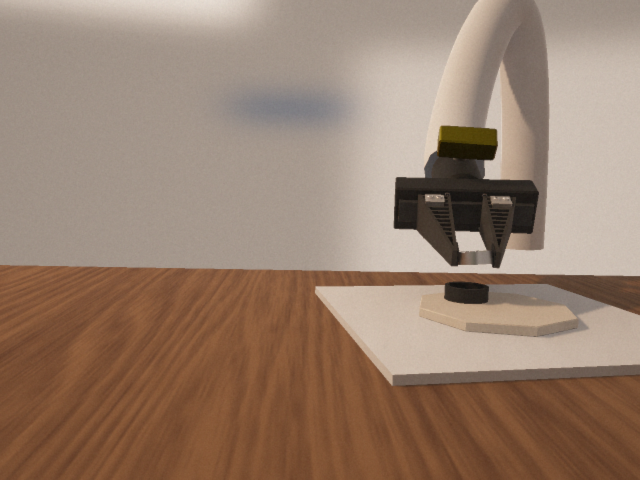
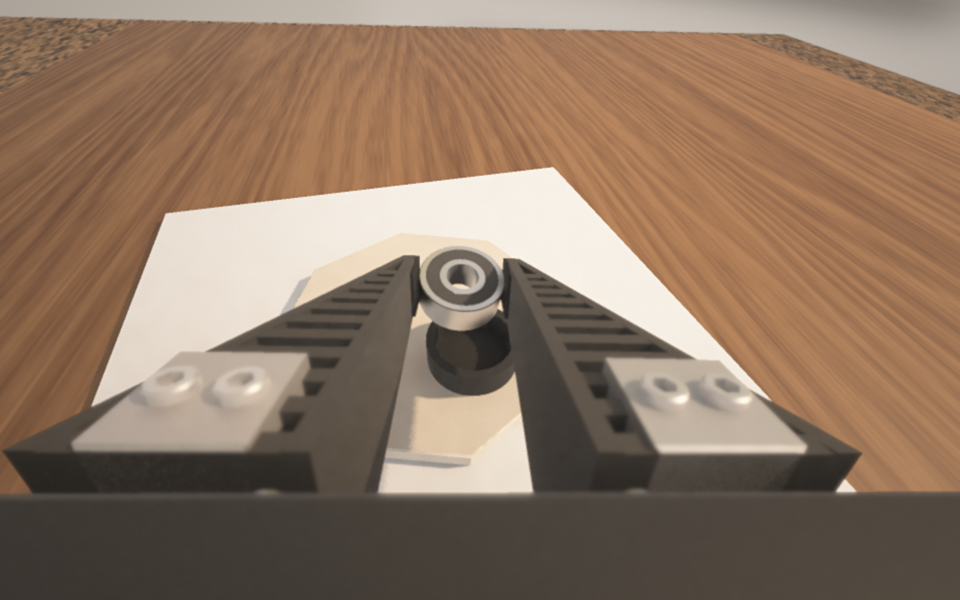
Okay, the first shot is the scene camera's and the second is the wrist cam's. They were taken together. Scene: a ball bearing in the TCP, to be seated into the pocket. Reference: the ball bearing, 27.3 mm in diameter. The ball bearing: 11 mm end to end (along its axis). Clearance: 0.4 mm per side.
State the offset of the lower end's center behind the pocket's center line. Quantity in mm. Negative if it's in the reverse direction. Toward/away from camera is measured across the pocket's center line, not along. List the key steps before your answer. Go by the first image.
The first image: lower end at (475, 264), pocket at (466, 285)
The second image: lower end at (459, 296), pocket at (473, 337)
Let g be the gap along the axis, d the offset away from the first image's camera, and s the offset to the right in the first image
s ≈ 6.0 mm
In the first image it looks 17.8 mm out along the axis: 0.98 g + 0.18 d = 17.8
In the second image it looks 13.6 mm out along the axis: 0.61 g - 0.79 d + 0.06 s = 13.6
Solving: g = 18.6 mm, d = -2.4 mm
=> -2.4
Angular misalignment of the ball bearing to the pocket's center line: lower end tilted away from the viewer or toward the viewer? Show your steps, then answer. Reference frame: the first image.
If it were straight, the ball bearing would be seen about 82° from end-on
It's seen about 88° from end-on
Its top leans 88 - 82 = 6° away from the viewer, so its lower end points toward the viewer
=> toward
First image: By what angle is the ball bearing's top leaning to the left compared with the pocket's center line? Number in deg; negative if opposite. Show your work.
Lower end at (475, 264)
10 mm back along its center line: (474, 251)
If it were straight, that would be at (476, 251)
The difference has a component of 1.4 px to the left
At about 1.28 px/mm, that's 1.4 / 1.28 = 1.1 mm
Its top leans asin(1.1 / 10) = 6° that way, so its lower end points to the right
=> 6
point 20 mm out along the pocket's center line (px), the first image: (467, 261)
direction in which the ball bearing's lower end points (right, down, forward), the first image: [0.05, 1.00, -0.01]
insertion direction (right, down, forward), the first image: [-0.02, 0.99, 0.11]
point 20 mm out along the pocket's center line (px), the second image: (476, 300)
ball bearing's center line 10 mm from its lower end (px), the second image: (462, 277)
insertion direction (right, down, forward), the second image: [-0.05, 0.69, 0.72]
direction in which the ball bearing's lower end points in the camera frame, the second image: [-0.15, 0.59, 0.79]
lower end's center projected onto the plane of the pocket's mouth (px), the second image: (458, 330)
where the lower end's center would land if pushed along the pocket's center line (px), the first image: (474, 286)
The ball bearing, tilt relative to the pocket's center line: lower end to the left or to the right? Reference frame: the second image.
left
